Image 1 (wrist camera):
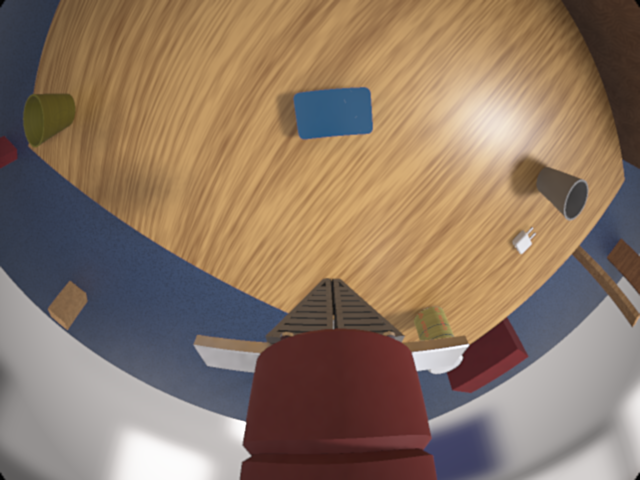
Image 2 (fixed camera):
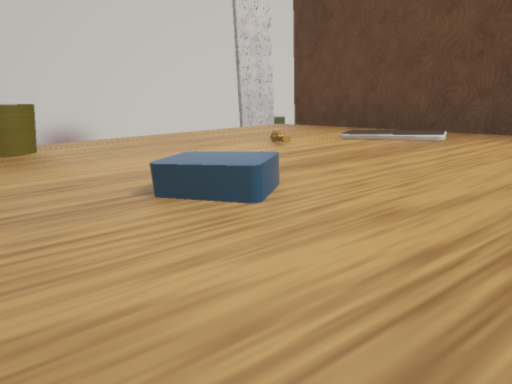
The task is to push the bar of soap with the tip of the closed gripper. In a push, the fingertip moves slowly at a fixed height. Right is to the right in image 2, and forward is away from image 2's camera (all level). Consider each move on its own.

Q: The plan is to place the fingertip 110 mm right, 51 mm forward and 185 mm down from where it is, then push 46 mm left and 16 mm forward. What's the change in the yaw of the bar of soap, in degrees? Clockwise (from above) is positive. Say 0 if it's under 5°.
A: -7

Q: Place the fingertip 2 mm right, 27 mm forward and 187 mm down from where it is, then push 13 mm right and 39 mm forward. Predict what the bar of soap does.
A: It slides, and turns clockwise by about 25° (seen from above).

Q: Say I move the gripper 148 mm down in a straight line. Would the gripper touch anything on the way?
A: No

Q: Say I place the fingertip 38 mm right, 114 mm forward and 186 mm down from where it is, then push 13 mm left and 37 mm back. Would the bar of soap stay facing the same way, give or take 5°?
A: No

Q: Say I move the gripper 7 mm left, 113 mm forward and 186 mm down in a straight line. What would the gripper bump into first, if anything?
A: Nothing

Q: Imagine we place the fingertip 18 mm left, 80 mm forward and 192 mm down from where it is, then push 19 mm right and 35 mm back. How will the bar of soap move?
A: It slides, and turns counterclockwise by about 25° (seen from above).
